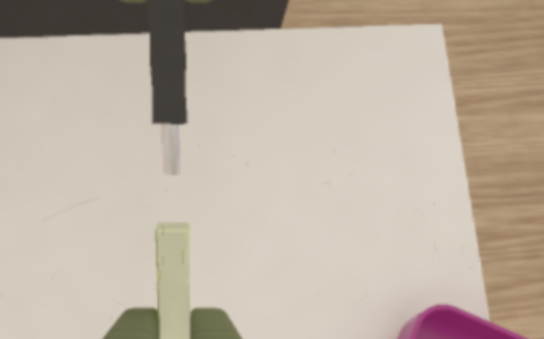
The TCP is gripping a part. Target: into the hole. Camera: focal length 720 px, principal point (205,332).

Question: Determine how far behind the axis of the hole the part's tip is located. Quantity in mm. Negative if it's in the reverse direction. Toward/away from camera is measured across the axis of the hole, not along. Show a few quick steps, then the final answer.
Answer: Tip at (171,173), hole at (172,225)
Gap along the axis ≈ 9.8 mm
Pushed straight in, it lands at (172,219)
Its miss has a component of 6.5 px away from the viewer
Scale that way ≈ 1.44 px/mm
Offset = 6.5 / 1.44 = 4.5 mm
=> 4.5

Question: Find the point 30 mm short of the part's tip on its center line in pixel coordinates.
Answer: (166,16)

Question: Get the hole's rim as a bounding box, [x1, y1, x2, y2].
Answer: [162, 223, 182, 227]

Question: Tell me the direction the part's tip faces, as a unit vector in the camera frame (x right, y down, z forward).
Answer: [0.01, 0.91, 0.41]

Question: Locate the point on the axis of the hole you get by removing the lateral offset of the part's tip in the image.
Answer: (171,179)
